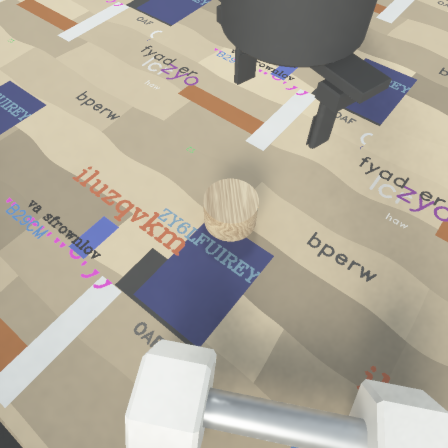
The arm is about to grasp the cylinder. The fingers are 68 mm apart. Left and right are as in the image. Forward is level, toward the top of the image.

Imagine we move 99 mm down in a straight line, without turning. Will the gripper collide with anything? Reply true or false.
false
